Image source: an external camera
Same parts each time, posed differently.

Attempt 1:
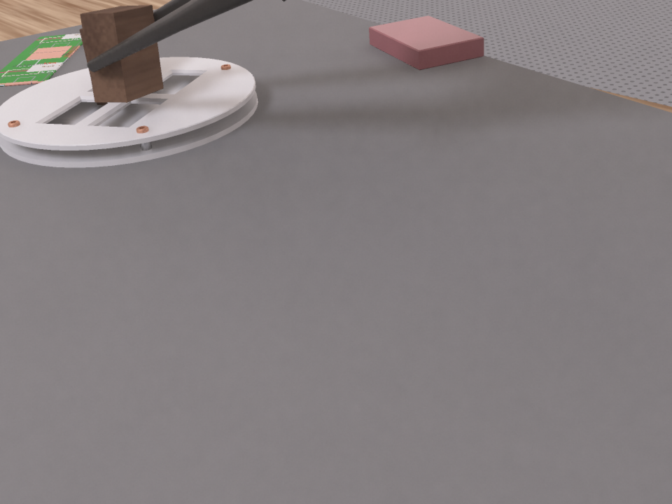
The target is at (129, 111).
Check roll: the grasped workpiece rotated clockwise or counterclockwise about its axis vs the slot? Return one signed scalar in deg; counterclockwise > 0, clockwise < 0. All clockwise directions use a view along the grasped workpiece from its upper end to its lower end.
0
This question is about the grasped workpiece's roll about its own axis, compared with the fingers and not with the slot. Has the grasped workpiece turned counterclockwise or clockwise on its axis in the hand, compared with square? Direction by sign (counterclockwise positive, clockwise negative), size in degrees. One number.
0
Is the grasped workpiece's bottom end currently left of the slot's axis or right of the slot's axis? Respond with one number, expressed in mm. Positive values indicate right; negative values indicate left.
2.1
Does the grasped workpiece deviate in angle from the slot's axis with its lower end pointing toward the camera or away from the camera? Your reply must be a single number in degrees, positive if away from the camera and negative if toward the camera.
-7
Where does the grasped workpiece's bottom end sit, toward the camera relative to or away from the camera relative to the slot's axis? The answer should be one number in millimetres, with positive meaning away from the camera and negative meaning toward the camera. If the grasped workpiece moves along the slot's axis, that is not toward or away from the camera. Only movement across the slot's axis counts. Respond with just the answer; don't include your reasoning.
4.1

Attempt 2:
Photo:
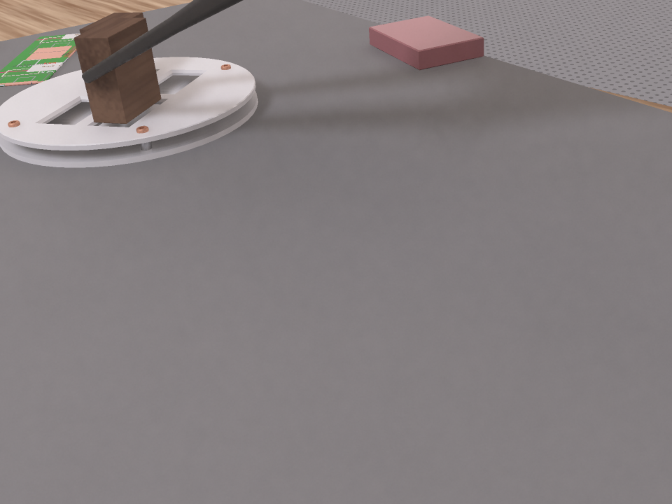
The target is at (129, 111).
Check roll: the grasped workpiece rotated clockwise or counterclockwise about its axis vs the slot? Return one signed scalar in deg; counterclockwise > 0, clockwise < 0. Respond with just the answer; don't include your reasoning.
0
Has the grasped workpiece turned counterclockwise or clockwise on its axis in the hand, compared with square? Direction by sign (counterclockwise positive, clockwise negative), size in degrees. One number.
0
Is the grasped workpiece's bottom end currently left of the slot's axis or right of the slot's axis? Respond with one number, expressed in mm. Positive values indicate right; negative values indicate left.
0.0
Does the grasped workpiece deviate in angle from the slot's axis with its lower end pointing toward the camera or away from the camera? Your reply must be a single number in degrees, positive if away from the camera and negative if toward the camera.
0
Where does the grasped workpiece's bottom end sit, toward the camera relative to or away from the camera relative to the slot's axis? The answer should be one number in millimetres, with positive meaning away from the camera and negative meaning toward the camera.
0.0

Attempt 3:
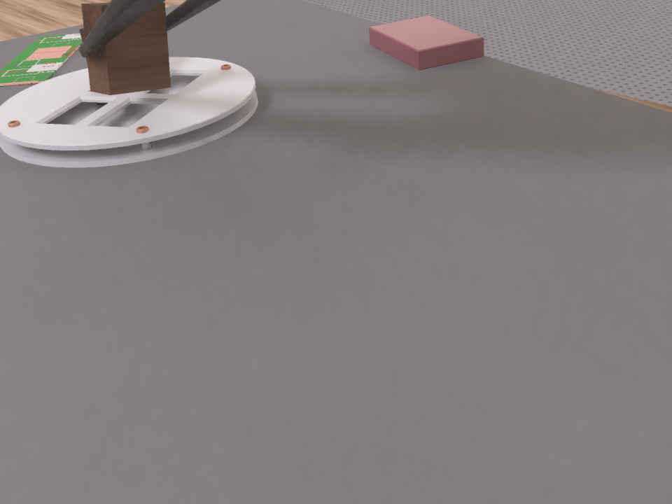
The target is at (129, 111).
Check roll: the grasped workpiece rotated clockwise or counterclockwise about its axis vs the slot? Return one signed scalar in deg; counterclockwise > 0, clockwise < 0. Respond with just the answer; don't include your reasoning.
-26
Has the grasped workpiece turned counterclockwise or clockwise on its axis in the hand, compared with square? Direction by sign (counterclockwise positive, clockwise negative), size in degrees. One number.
0
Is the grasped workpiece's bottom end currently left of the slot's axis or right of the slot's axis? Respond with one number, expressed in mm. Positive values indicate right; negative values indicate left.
3.1
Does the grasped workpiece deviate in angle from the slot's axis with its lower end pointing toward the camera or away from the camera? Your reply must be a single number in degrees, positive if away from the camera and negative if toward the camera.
-9
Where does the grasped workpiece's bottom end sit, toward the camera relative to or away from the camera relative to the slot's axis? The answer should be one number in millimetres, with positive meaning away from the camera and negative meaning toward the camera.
5.5

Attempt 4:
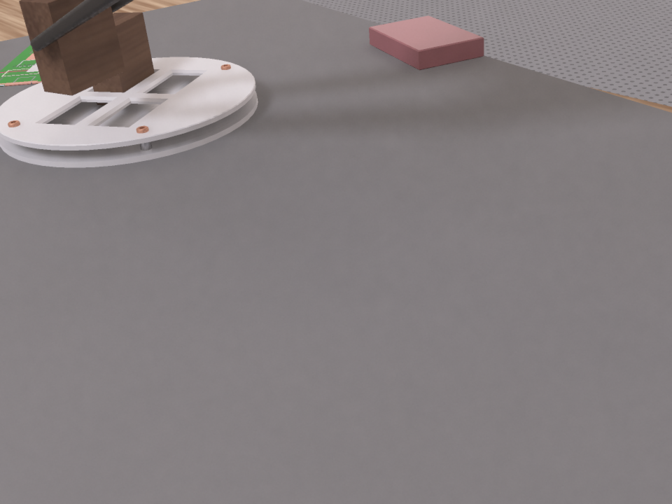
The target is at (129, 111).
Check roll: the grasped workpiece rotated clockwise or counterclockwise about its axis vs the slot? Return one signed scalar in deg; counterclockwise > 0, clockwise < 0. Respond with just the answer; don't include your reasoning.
-13
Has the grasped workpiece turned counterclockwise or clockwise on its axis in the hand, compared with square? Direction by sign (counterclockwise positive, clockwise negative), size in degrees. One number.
-13
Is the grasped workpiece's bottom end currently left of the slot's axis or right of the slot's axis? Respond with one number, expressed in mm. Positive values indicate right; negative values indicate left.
-15.3
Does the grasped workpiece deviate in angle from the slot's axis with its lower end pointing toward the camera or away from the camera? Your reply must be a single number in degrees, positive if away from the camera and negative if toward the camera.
1
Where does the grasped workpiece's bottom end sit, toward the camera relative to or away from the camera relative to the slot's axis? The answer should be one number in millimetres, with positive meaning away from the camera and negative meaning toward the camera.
-8.6

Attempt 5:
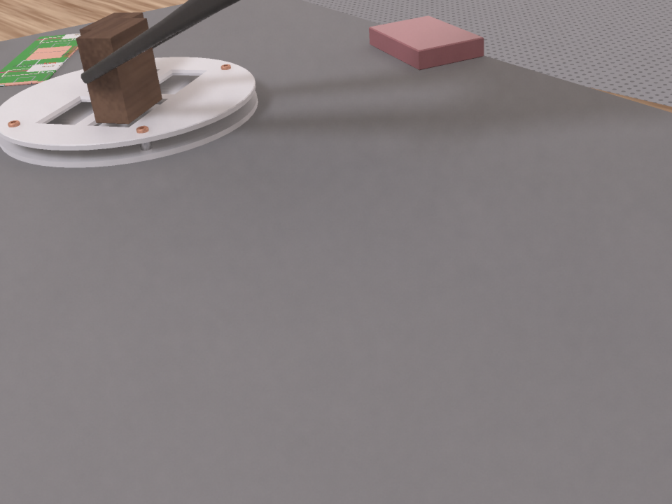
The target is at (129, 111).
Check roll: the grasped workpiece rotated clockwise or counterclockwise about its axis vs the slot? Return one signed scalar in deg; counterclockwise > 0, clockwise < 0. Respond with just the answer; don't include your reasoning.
1
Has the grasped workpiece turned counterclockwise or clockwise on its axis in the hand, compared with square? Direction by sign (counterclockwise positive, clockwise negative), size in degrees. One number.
5
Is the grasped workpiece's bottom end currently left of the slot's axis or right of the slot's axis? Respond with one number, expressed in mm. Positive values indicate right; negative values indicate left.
0.6
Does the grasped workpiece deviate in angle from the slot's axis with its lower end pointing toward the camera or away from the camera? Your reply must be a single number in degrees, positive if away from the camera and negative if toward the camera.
0
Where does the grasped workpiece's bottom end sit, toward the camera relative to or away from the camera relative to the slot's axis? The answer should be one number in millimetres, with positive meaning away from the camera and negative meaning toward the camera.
0.3

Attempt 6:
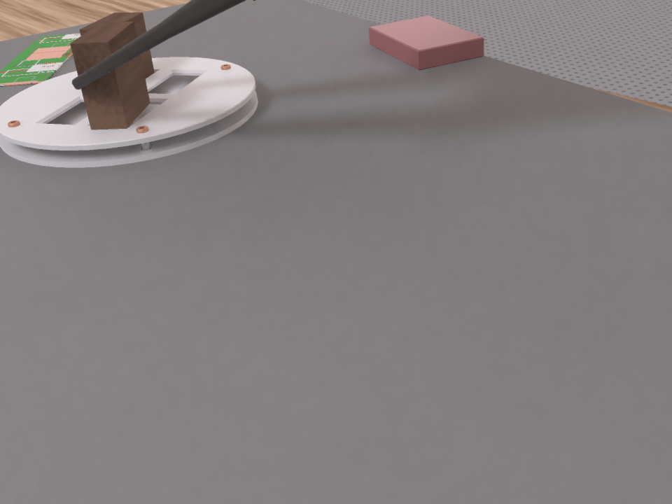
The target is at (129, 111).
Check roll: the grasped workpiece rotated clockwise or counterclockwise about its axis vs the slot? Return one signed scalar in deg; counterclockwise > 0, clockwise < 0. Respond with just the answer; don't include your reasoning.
11
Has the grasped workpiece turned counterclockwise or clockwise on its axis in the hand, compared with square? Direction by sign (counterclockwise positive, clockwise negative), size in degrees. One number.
12
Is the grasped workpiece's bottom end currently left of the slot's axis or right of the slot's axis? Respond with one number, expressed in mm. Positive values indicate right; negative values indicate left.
-3.6
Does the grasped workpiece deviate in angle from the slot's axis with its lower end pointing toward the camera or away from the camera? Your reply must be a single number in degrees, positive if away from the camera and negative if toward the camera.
0
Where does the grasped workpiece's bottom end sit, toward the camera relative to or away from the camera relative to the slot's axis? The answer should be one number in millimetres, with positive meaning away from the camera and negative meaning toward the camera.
-5.1

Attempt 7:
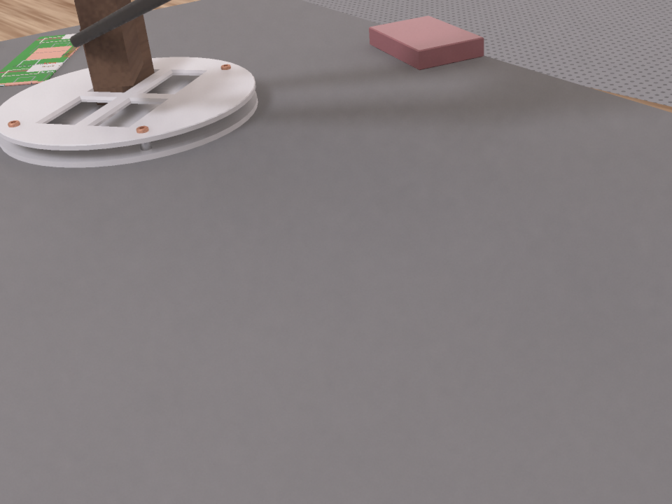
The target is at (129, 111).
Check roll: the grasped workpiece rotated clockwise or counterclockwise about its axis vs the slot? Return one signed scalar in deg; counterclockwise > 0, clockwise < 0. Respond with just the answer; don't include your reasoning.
21
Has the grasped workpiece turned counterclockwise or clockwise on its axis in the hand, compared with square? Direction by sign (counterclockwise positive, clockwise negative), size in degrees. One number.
21
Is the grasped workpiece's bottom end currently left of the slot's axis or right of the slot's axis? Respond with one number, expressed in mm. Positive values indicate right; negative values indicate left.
-0.5
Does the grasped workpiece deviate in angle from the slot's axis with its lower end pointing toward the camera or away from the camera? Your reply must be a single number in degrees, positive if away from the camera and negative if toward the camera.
0
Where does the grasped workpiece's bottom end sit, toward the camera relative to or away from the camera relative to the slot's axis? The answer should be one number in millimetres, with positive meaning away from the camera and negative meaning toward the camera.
0.7

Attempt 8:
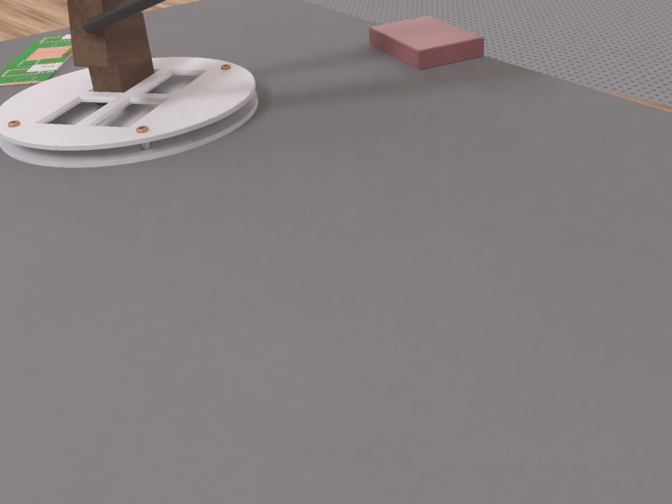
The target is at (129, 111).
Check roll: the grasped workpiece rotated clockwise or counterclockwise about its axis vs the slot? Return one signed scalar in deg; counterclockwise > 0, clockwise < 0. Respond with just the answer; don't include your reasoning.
2
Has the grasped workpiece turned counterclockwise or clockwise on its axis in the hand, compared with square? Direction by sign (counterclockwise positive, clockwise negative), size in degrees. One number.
-21
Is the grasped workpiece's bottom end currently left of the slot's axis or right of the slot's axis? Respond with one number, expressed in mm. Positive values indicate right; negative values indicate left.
-3.4
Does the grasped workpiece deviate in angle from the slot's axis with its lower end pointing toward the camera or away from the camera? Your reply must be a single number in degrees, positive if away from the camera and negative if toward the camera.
-11
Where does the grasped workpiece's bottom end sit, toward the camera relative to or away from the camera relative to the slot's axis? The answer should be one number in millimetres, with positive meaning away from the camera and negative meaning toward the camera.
4.8
